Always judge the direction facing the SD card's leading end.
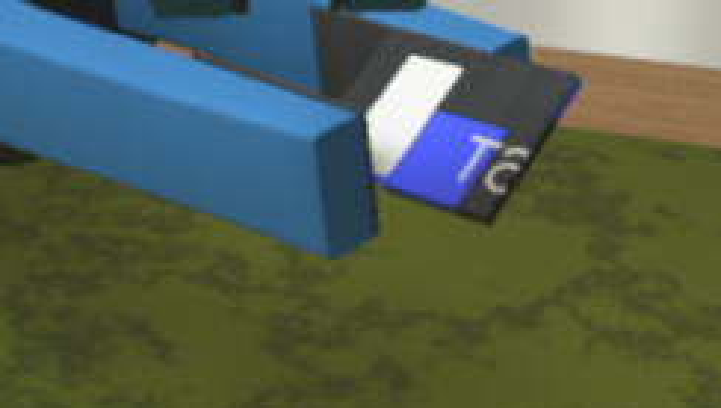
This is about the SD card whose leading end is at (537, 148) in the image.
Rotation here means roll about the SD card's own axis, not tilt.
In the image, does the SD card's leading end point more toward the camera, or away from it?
Toward
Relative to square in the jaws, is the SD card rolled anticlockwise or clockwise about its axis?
Anticlockwise
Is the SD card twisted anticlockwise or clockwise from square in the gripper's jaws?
Anticlockwise
